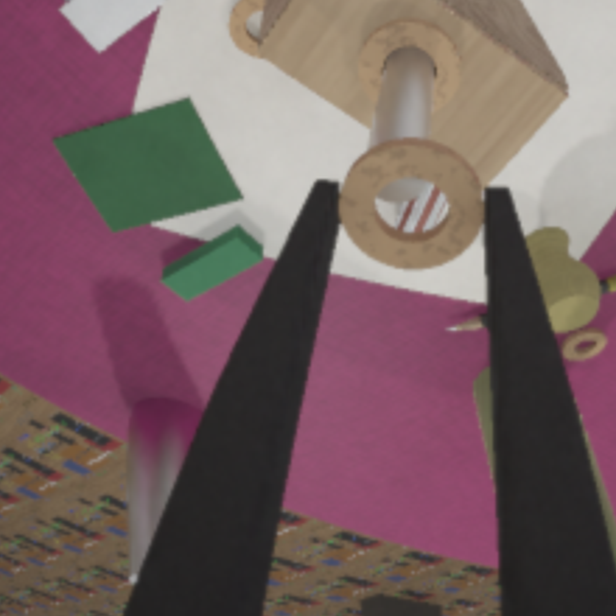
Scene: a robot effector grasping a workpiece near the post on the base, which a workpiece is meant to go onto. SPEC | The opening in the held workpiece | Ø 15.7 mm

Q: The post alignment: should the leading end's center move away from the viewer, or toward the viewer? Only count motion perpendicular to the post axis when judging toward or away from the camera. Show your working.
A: Leading end at (412, 200), post at (394, 176)
Gap along the axis ≈ 6.1 mm
Pushed straight on, it lands at (413, 185)
Its miss has a component of 7.1 px away from the viewer
Scale that way ≈ 3.83 px/mm
Offset = 7.1 / 3.83 = 1.9 mm
Final answer: Toward
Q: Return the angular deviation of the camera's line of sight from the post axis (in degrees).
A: 32°
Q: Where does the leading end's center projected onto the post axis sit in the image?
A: (392, 191)
